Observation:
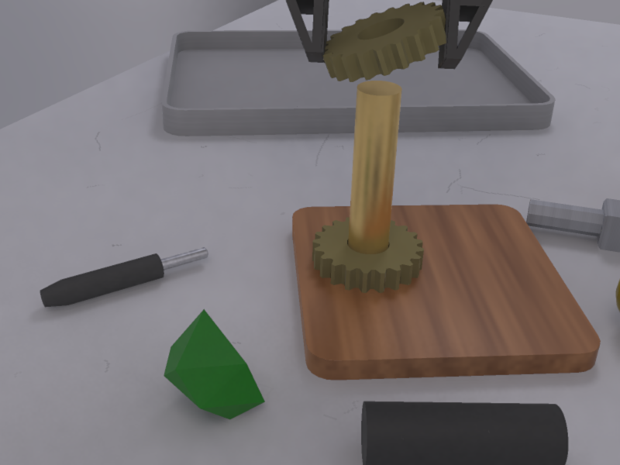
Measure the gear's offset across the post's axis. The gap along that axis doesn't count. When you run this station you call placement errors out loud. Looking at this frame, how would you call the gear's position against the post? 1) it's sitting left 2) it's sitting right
2

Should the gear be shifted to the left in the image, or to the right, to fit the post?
It should be shifted to the left.

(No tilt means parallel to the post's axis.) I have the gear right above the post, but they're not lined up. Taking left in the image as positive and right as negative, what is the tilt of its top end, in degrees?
21.3°

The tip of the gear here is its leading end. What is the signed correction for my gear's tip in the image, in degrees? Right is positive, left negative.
-21.3°

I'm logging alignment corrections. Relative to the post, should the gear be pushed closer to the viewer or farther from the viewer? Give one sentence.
It should be pushed closer to the viewer.

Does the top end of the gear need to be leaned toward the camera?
No

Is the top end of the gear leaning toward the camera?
Yes

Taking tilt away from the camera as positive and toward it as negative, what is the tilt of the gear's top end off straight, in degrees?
-2.3°
